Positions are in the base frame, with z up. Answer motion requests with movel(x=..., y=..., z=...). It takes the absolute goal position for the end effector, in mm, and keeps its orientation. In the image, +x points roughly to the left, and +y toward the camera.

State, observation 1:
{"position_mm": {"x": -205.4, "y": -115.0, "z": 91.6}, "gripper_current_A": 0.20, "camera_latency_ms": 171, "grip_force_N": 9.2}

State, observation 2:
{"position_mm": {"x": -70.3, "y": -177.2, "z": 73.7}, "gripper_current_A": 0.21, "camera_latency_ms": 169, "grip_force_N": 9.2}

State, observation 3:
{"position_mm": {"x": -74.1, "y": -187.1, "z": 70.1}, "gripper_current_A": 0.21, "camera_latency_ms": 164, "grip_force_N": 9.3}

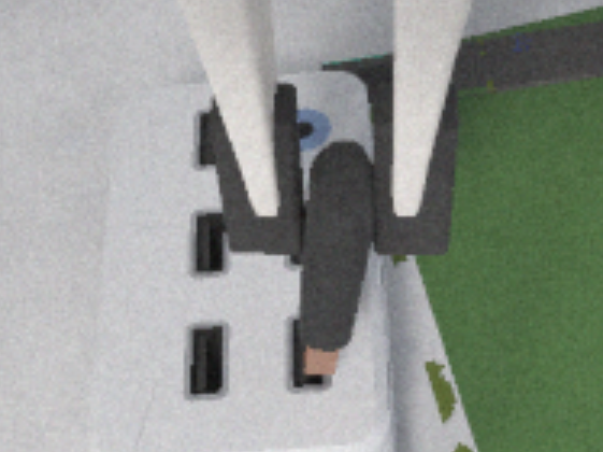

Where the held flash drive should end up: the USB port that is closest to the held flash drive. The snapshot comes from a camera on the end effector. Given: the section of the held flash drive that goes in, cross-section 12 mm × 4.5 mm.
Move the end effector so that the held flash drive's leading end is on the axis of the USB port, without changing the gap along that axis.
movel(x=-71.5, y=-188.3, z=70.1)
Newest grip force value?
9.3 N
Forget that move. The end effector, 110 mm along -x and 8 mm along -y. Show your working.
Now at {"x": -74.1, "y": -187.1, "z": 70.1}
Move by {"x": -110.0, "y": -8.0, "z": 0.0}
x: -74.1 - 110.0 = -184.1
y: -187.1 - 8.0 = -195.1
z: 70.1 + 0.0 = 70.1
=> movel(x=-184.1, y=-195.1, z=70.1)
